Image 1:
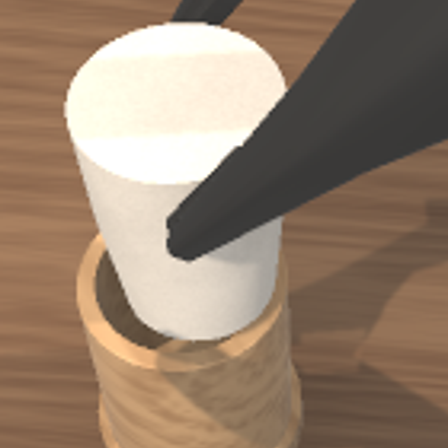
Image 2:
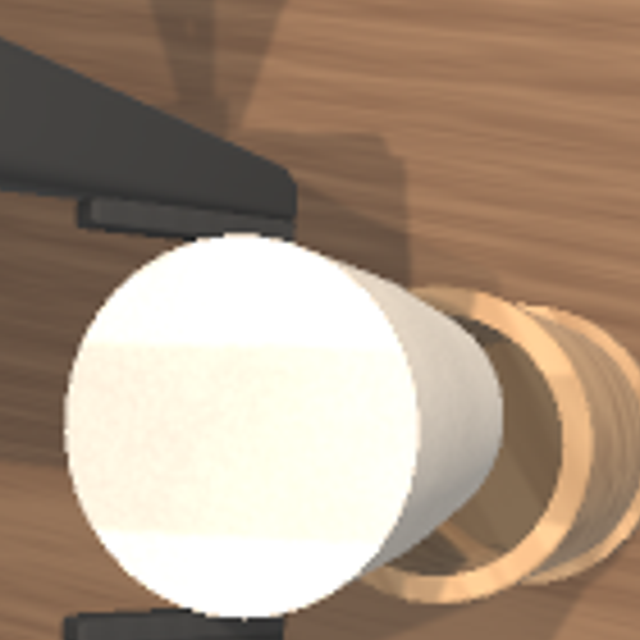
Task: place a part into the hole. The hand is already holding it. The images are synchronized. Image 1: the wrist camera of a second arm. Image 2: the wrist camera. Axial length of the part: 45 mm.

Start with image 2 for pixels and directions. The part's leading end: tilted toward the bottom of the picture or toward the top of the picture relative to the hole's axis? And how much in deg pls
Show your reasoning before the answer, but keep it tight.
Leading end at (393, 416)
30 mm back along its center line: (299, 422)
If it were straight, that would be at (296, 410)
The difference has a component of 12.1 px toward the bottom of the picture
At about 10.58 px/mm, that's 12.1 / 10.58 = 1.1 mm
Its rear end leans asin(1.1 / 30) = 2° that way, so its leading end points toward the top of the picture
Final answer: up, 2°
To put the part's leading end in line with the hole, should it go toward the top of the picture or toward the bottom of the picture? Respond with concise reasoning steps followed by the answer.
Leading end at (393, 416), hole at (433, 444)
Gap along the axis ≈ 4.5 mm
Pushed straight in, it lands at (405, 416)
Its miss has a component of 27.1 px toward the top of the picture
Scale that way ≈ 8.52 px/mm
Offset = 27.1 / 8.52 = 3.2 mm
Final answer: down
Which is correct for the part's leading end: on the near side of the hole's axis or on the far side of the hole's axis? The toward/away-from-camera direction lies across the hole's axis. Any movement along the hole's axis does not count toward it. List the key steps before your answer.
Image 2: leading end at (393, 416), hole at (433, 444)
Image 1: leading end at (200, 277), hole at (181, 277)
Let g be the gap along the axis, d the offset away from image 2's camera, and s the offset downward in image 2
s ≈ -3.2 mm
In image 2 it looks 4.6 mm out along the axis: 0.28 g + 0.96 d + 0.03 s = 4.6
In image 1 it looks -0.4 mm out along the axis: 0.56 g - 0.1 d + 0.83 s = -0.4
Solving: g = 4.7 mm, d = 3.5 mm
Final answer: far side
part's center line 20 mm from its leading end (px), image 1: (190, 205)
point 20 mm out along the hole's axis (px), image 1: (172, 211)
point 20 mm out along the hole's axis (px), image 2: (379, 445)
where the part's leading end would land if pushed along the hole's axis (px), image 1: (202, 291)
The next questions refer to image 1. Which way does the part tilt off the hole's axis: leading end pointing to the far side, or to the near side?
near side
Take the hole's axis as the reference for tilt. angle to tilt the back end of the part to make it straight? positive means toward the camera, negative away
+2°
